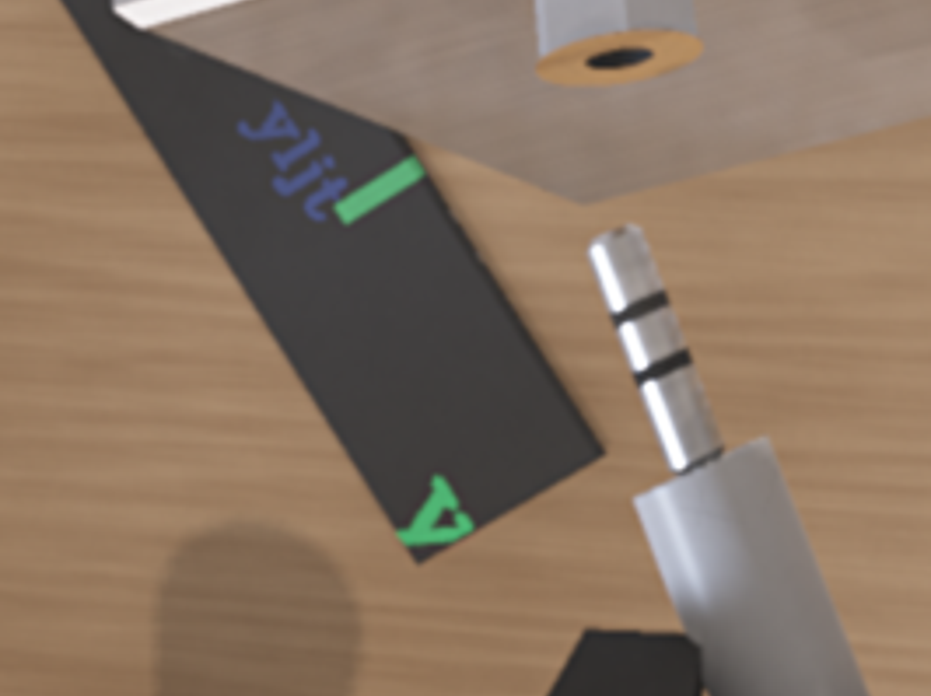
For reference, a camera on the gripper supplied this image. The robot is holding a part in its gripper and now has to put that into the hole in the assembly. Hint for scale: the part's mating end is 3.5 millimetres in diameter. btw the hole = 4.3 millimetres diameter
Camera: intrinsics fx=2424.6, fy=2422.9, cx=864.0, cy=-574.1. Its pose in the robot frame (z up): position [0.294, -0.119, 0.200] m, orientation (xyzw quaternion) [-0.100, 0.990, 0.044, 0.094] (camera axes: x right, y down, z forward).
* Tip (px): (610, 232)
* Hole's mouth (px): (619, 58)
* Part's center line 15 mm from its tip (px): (707, 484)
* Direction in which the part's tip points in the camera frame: [-0.40, -0.86, 0.31]
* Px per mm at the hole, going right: 16.5
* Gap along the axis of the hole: 10.0 mm
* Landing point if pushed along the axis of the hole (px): (593, 67)
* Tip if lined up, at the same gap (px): (638, 223)
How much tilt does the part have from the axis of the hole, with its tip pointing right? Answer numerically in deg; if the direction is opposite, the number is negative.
-15
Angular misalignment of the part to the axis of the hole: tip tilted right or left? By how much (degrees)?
15° left
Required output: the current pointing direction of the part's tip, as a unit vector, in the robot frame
[0.62, -0.73, -0.29]
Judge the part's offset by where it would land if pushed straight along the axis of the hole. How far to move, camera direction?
1.2 mm toward the camera.
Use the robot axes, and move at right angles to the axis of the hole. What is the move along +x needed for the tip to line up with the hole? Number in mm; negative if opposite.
-1.6
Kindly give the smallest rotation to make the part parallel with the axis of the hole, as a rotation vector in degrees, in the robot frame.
[10, 12, -9]
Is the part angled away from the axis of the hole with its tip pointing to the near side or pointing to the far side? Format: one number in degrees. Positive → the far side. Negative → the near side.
-10
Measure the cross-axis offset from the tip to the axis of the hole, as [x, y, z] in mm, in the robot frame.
[-1.6, -1.2, 0.4]
